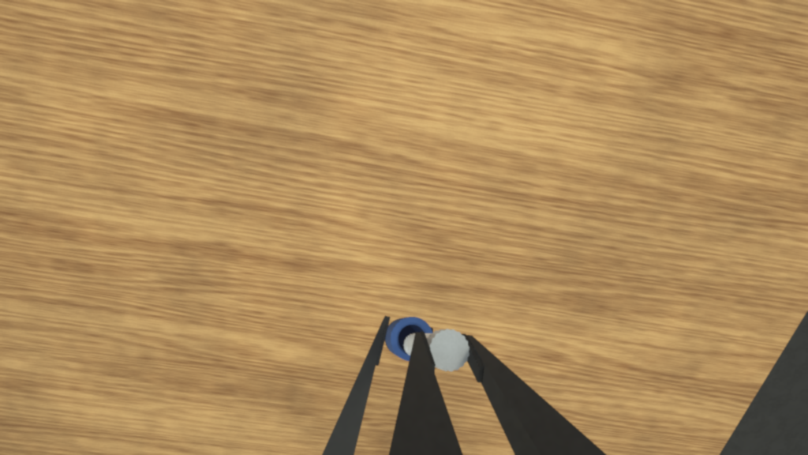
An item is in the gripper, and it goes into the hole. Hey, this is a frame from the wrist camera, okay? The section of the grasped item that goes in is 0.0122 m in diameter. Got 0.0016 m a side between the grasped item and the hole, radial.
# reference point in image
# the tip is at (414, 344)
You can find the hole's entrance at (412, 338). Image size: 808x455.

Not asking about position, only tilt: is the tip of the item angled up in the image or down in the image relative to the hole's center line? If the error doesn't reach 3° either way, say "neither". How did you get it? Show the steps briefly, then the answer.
Tip at (414, 344)
50 mm back along its center line: (432, 347)
If it were straight, that would be at (430, 349)
The difference has a component of 1.6 px up in the image
At about 2.35 px/mm, that's 1.6 / 2.35 = 0.7 mm
Its rear end leans asin(0.7 / 50) = 1° that way, so its tip points down in the image
=> neither

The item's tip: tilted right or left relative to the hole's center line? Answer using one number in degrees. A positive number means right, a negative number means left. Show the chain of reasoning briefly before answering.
Tip at (414, 344)
50 mm back along its center line: (432, 347)
If it were straight, that would be at (430, 349)
The difference has a component of 2.2 px right
At about 2.24 px/mm, that's 2.2 / 2.24 = 1.0 mm
Its rear end leans asin(1.0 / 50) = 1° that way, so its tip points left
=> -1

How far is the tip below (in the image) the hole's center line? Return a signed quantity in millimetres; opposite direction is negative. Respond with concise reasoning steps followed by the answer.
Tip at (414, 344), hole at (412, 338)
Gap along the axis ≈ 1.5 mm
Pushed straight in, it lands at (414, 344)
Its miss has a component of 6.0 px down in the image
Scale that way ≈ 1.88 px/mm
Offset = 6.0 / 1.88 = 3.2 mm
=> 3.2

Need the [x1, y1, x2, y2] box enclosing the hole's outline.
[398, 324, 426, 353]

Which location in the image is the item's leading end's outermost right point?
(424, 344)

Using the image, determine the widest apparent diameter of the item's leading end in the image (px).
21

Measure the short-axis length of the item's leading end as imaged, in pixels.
20

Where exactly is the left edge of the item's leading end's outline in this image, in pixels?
(404, 345)

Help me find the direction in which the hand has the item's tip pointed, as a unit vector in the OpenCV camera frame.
[-0.13, 0.22, 0.97]
